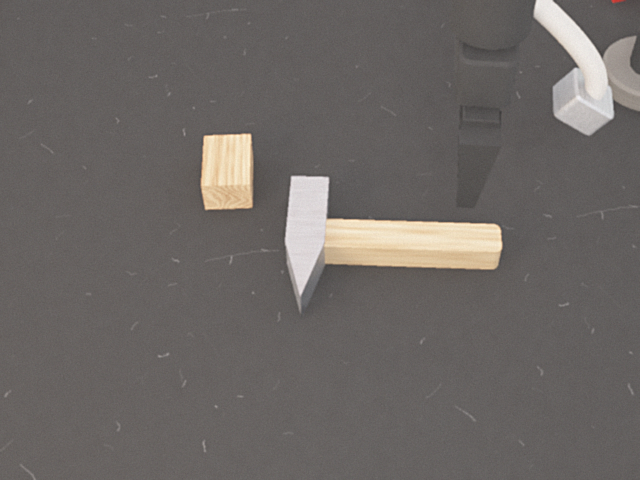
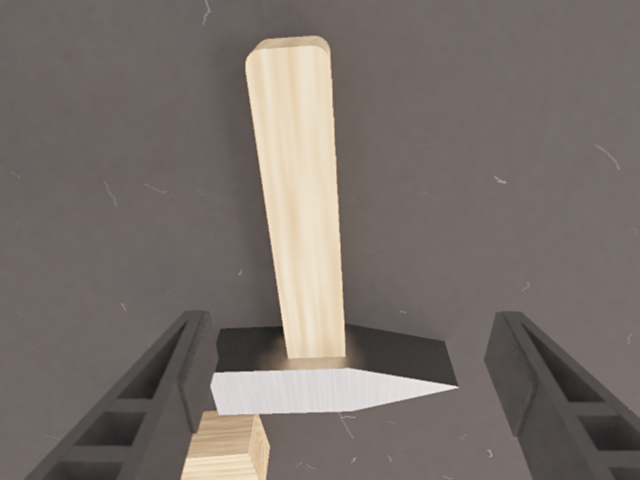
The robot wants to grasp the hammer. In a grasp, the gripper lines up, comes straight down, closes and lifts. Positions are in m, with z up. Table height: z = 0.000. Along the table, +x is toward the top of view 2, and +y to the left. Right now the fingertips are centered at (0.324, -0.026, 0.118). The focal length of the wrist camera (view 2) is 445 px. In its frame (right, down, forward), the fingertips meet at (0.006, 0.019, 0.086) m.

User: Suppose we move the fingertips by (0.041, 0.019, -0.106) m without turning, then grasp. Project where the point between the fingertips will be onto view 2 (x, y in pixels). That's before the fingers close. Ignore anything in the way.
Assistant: (288, 33)

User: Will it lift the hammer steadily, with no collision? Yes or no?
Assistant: No

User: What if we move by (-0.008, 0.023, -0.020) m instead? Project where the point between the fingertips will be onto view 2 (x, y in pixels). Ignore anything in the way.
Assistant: (252, 301)

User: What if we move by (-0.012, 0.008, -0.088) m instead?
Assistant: (318, 193)
